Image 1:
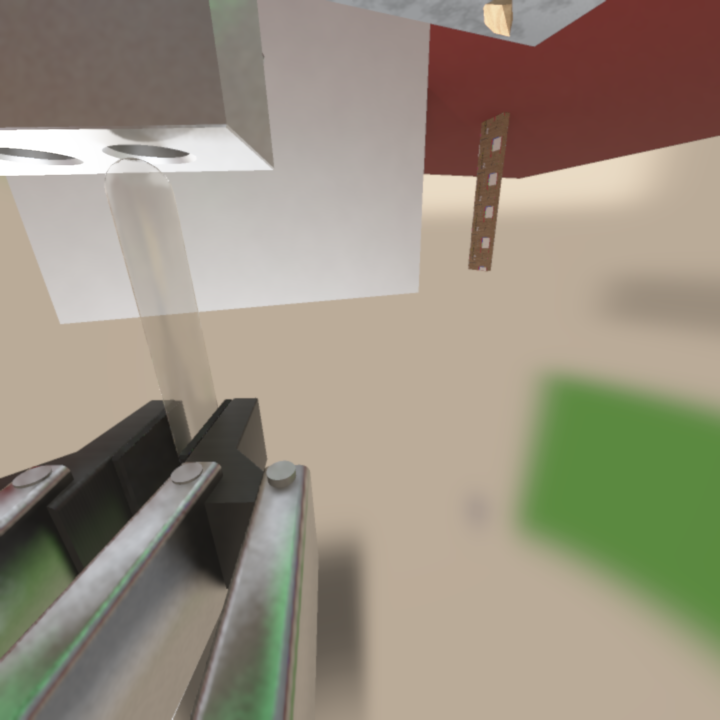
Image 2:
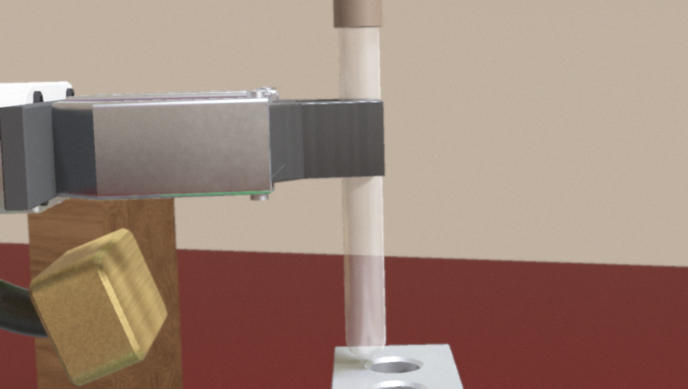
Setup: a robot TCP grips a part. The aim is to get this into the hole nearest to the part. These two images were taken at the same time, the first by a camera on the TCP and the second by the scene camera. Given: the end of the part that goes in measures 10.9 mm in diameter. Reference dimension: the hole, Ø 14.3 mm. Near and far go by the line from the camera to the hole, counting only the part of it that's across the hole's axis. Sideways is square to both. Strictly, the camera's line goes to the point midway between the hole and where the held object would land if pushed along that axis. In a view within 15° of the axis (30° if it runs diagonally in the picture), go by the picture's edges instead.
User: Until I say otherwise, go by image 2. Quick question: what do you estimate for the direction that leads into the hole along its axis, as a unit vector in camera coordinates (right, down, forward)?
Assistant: [0.03, 0.99, 0.12]
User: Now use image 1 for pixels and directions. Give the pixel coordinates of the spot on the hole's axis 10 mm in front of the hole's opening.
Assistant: (163, 210)
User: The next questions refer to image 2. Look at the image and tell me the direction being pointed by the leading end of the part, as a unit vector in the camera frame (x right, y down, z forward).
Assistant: [0.03, 0.99, 0.12]
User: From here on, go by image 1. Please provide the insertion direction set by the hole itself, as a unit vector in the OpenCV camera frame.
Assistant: [-0.02, -0.93, -0.36]
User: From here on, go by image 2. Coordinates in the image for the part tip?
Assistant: (366, 357)
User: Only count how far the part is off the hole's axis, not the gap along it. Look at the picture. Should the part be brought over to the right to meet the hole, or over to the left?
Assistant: right
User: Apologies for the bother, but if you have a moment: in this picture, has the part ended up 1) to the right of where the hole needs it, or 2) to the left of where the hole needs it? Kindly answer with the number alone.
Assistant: 2
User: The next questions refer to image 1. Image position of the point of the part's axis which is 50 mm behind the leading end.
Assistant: (191, 402)
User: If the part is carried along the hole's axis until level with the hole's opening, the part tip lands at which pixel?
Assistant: (129, 145)
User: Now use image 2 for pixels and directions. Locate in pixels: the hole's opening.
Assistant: (394, 364)
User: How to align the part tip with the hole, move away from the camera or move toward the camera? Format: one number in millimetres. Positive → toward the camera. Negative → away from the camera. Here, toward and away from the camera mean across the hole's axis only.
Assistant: 0
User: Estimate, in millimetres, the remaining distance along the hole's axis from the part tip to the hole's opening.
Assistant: 2 mm
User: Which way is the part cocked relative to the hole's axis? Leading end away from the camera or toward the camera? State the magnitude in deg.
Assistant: 0 deg
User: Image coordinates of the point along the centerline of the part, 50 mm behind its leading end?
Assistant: (361, 178)
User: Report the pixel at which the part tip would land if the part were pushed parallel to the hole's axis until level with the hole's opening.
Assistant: (366, 365)
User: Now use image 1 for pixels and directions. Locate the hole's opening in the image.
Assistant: (151, 155)
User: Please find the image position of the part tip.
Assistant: (133, 158)
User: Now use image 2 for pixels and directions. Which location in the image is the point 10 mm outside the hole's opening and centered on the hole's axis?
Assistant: (393, 329)
